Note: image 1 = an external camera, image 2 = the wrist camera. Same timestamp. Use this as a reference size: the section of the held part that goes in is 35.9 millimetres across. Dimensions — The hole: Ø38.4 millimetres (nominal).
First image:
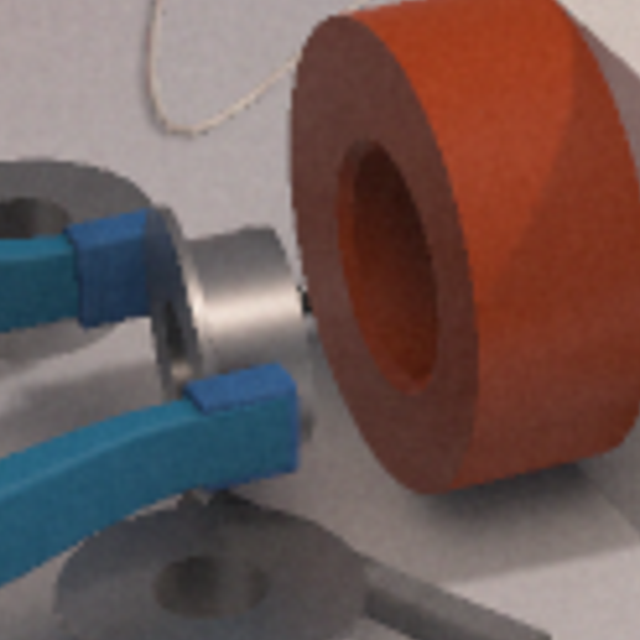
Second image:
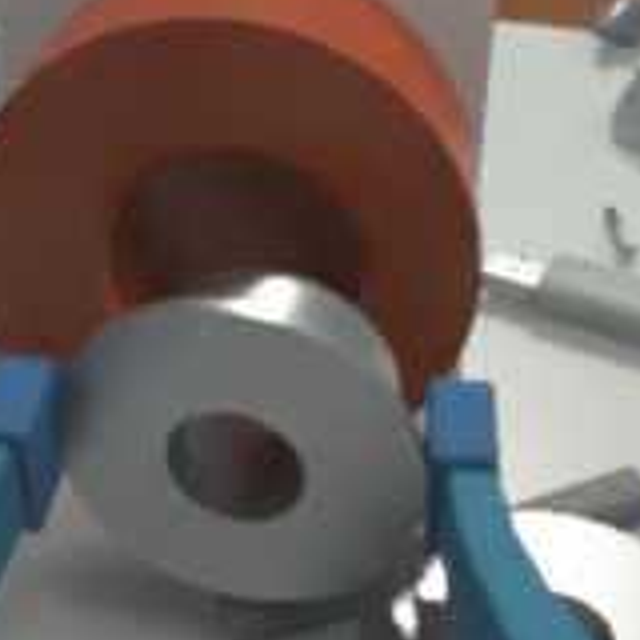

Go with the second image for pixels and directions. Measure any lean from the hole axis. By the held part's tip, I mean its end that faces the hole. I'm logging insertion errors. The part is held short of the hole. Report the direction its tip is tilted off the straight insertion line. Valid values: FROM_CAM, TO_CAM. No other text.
TO_CAM

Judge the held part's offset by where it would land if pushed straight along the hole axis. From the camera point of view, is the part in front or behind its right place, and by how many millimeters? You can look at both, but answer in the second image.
Behind, 2.2 mm

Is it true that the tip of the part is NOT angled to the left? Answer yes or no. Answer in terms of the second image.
yes

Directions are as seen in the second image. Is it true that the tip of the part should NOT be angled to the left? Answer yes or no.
no

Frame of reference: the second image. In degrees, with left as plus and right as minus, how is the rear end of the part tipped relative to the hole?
+7°

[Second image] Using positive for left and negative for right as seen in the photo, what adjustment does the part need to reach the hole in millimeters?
+8.2 mm

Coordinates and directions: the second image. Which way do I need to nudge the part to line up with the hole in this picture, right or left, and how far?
Left, 8.2 mm
